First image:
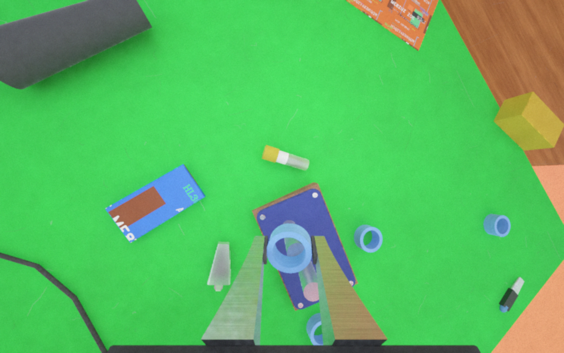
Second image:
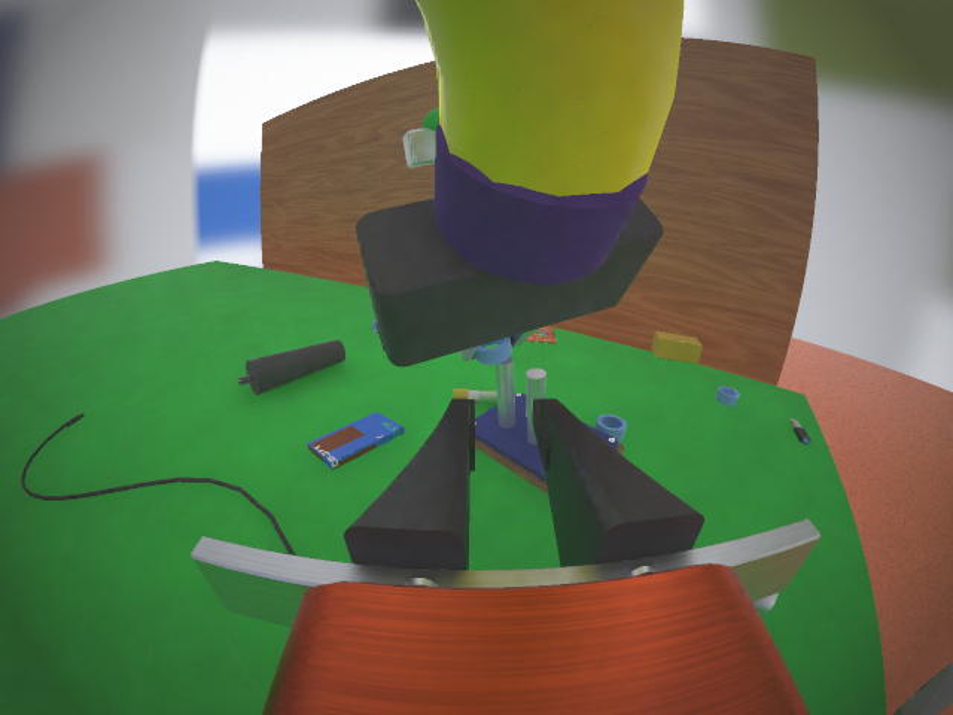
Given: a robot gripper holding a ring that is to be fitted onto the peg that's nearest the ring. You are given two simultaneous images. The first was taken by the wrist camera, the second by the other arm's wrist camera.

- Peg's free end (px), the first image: (296, 252)
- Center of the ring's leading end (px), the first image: (290, 242)
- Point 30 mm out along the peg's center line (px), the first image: (305, 280)
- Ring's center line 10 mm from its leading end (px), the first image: (289, 251)
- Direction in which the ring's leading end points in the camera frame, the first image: [0.10, -0.19, 0.98]
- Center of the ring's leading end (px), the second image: (493, 352)
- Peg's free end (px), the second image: (504, 359)
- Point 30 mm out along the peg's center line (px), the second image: (501, 316)
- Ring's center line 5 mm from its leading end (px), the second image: (492, 346)
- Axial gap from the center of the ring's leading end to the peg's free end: 2.5 mm
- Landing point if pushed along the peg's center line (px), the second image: (493, 356)
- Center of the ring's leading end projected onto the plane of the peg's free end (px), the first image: (289, 241)

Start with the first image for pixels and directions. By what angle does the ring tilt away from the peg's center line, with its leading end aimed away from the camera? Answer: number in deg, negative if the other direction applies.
-5.1

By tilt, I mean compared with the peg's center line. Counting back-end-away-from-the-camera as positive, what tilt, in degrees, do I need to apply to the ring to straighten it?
-5.1 degrees

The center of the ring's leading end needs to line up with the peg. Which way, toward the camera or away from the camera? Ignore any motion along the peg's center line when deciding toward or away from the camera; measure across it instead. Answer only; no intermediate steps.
Away

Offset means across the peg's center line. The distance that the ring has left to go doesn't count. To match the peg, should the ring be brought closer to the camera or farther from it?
Farther

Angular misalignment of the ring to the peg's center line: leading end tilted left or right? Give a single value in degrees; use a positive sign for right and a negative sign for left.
10.6

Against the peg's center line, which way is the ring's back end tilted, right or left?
Left
